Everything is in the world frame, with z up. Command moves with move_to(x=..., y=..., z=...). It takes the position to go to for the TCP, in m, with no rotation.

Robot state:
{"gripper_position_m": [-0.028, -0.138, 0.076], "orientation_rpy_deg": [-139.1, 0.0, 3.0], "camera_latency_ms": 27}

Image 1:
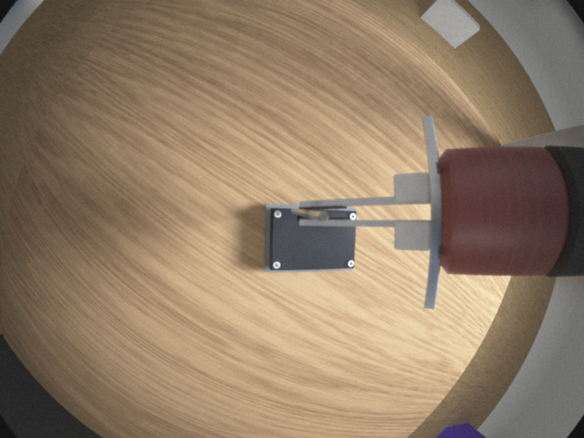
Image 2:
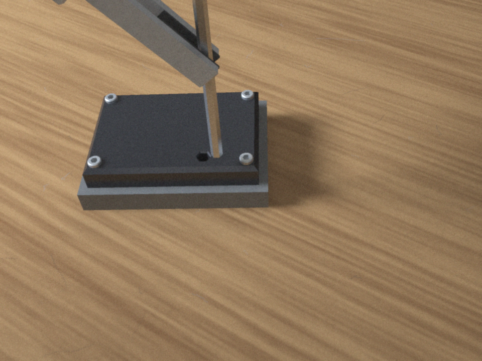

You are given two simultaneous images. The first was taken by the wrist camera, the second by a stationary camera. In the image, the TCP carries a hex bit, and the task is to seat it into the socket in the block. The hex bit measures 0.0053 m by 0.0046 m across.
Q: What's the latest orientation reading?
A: [-139.1, 0.0, 3.0]

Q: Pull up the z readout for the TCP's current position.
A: 0.076

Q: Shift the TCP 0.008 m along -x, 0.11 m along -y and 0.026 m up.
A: move_to(x=-0.036, y=-0.248, z=0.102)
